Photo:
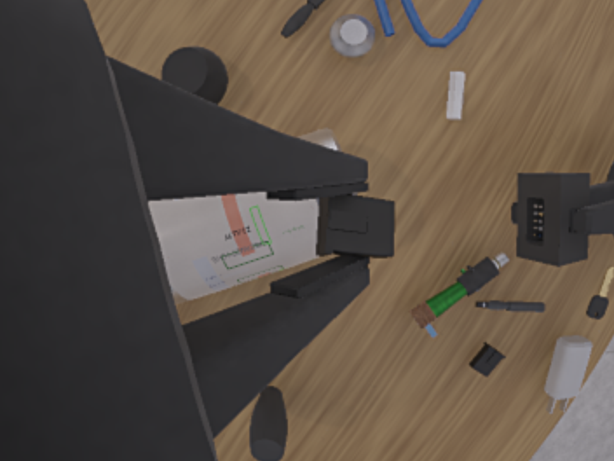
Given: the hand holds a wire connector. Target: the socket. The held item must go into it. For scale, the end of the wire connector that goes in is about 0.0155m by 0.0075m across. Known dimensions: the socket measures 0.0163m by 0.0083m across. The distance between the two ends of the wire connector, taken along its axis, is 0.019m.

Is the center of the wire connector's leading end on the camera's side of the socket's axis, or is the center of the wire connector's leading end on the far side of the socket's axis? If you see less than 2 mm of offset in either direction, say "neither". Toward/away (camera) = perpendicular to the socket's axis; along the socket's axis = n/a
far side

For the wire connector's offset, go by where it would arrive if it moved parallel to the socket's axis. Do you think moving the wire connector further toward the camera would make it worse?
No

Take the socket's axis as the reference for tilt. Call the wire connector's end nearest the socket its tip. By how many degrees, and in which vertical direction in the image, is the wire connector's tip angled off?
10° down

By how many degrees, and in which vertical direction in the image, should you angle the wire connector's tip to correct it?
10° up

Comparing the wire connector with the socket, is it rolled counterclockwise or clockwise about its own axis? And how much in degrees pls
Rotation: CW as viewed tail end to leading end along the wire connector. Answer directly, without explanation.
16 degrees counterclockwise

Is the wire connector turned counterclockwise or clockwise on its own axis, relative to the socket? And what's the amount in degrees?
16 degrees counterclockwise

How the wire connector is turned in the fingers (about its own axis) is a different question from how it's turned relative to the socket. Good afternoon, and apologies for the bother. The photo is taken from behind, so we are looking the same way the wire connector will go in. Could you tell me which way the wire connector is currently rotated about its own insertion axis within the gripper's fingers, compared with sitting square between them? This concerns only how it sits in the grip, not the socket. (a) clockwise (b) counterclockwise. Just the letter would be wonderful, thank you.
b
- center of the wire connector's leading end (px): [388, 230]
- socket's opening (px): [535, 221]
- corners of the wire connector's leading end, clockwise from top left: [383, 205], [395, 200], [394, 256], [382, 259]
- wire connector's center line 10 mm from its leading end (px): [355, 226]
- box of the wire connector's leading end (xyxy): [382, 200, 395, 259]
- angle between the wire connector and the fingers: 43 degrees
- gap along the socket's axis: 52.7 mm
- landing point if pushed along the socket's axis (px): [526, 216]
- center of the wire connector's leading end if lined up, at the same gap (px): [395, 237]
